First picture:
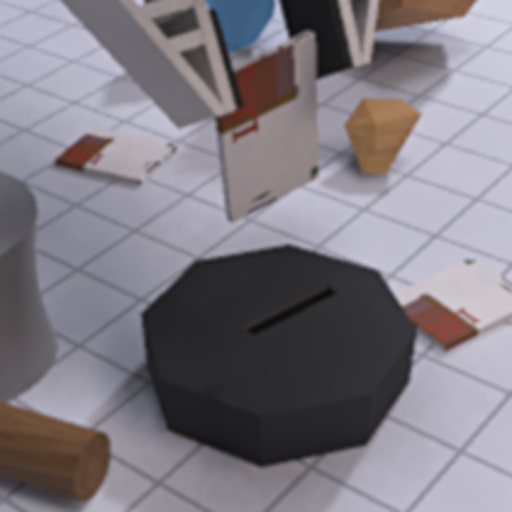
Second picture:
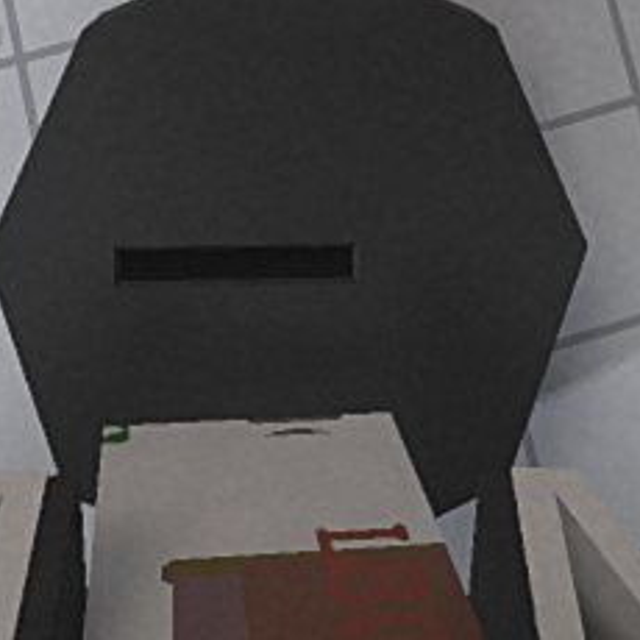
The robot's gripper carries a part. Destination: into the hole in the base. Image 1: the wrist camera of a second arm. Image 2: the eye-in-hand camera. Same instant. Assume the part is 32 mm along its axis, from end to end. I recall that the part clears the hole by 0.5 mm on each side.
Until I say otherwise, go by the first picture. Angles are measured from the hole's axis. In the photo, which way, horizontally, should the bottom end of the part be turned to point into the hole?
Left

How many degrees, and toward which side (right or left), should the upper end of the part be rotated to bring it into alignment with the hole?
4° to the right

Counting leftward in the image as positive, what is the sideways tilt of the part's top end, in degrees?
4°

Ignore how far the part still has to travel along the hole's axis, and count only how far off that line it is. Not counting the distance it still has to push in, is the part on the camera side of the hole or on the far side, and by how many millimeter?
On the far side, 2.6 mm.

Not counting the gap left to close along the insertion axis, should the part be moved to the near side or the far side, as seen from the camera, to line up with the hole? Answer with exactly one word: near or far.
near

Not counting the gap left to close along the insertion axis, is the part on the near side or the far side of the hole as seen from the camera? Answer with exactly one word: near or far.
far

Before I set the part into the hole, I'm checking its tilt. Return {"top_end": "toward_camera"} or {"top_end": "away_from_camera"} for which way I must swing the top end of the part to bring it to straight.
{"top_end": "away_from_camera"}

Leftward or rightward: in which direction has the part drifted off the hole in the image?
Leftward
